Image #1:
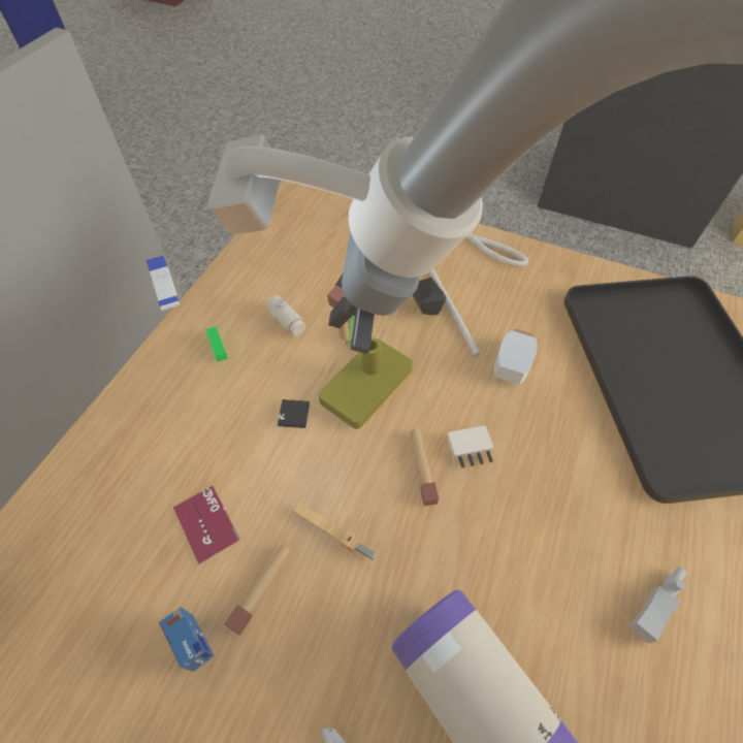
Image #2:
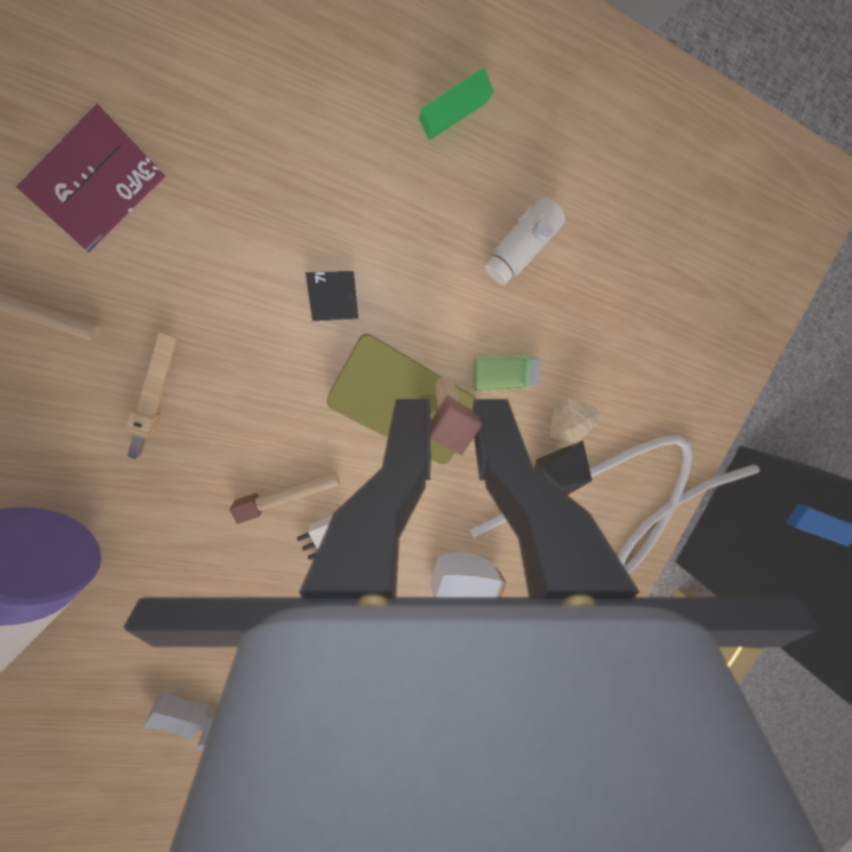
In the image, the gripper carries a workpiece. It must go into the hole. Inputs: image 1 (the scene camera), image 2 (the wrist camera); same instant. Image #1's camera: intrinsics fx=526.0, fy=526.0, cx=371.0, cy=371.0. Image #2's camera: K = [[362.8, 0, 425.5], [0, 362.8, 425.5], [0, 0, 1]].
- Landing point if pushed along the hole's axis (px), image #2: (439,380)
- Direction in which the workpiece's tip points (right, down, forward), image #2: [0.00, -0.31, 0.95]
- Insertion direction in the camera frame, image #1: [-0.01, 0.56, 0.83]

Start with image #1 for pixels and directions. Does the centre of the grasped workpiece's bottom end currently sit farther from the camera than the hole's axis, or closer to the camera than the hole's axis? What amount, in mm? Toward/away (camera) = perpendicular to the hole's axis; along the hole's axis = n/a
Farther, 3 mm
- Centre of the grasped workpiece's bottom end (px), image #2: (444,385)
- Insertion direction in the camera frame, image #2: [-0.17, -0.31, 0.93]
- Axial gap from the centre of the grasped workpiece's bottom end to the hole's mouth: 11 mm

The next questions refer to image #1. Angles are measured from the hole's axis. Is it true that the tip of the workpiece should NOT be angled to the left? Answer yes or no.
no

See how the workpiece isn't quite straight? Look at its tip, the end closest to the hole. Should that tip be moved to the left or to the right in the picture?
Left
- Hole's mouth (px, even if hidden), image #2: (440,426)
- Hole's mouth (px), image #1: (371,345)
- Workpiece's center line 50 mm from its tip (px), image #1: (339,303)

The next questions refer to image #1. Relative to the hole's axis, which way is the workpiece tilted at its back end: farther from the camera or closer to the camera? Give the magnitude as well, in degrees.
Closer, 10°

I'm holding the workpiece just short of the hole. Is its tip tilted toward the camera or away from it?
Away from the camera.

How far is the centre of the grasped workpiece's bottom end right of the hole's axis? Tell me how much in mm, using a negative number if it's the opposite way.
-23

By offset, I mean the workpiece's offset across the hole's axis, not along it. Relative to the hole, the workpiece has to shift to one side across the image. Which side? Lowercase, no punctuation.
right
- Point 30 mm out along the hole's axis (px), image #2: (455,448)
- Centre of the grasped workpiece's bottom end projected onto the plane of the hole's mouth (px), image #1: (344,343)
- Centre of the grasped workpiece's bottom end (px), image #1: (343,335)
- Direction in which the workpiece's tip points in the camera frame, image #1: [0.02, 0.41, 0.91]
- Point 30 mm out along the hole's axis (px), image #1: (371,322)
